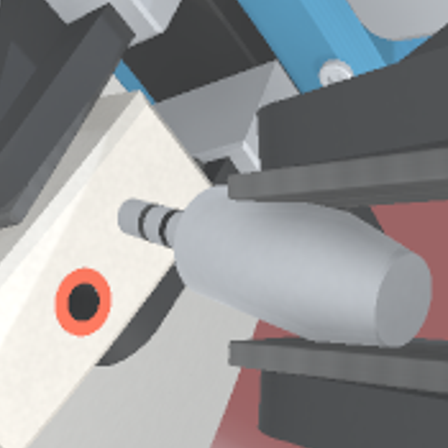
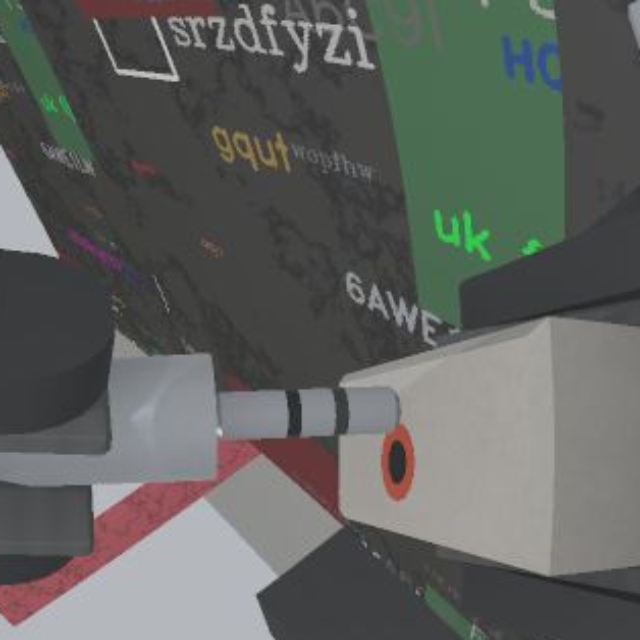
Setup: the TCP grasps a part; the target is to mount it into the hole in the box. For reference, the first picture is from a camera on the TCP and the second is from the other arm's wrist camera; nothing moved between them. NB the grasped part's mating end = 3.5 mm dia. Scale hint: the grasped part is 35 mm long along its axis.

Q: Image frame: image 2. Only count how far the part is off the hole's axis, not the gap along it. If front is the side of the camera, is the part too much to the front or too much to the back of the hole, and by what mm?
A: Too much to the front, 8.0 mm.

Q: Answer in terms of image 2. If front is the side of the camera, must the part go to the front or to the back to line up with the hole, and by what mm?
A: To the back, 8.0 mm.

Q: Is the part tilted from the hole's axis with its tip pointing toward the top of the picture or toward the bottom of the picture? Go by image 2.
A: up

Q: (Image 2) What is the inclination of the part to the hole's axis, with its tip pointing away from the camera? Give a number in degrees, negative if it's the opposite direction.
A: -7

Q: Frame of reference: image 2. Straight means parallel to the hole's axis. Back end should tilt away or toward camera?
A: toward
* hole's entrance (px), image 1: (83, 302)
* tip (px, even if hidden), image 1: (129, 215)
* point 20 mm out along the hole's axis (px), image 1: (214, 332)
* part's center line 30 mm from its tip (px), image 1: (356, 285)
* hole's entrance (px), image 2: (397, 461)
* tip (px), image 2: (395, 409)
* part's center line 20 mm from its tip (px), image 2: (130, 420)
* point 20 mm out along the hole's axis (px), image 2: (173, 462)
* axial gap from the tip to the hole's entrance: 4.0 mm
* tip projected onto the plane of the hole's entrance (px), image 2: (440, 410)
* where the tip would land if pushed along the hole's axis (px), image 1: (106, 214)
